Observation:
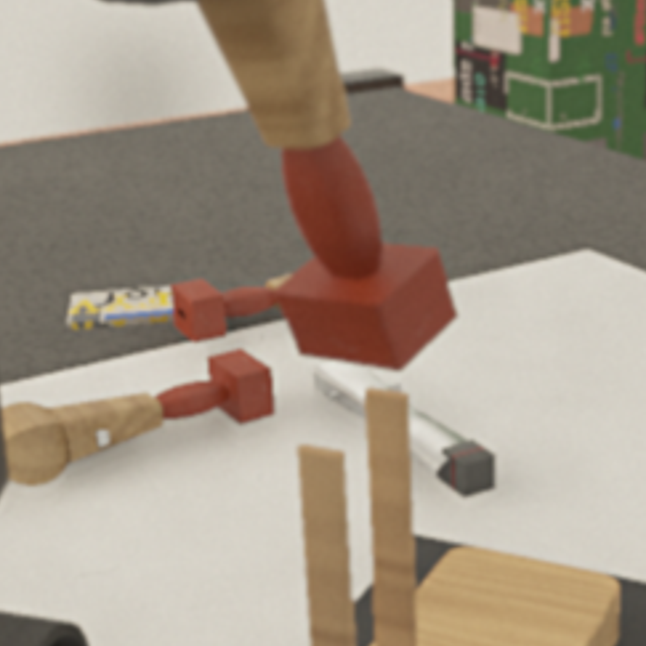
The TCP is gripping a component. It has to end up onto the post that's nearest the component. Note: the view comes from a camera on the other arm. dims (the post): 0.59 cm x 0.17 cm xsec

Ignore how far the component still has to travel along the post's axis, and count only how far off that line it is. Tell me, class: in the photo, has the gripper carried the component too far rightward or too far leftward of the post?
It has carried it too far leftward.
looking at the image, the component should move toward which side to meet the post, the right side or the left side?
the right side
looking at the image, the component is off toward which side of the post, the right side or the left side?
the left side
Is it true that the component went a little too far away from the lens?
No
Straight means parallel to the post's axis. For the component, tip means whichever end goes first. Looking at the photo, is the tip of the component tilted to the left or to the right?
To the right.
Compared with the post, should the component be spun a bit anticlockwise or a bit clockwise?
anticlockwise
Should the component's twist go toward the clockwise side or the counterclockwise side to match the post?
counterclockwise
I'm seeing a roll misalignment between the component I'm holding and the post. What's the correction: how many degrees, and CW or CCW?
13.7° CCW
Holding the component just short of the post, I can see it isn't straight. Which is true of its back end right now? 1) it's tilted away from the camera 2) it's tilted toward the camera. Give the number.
2
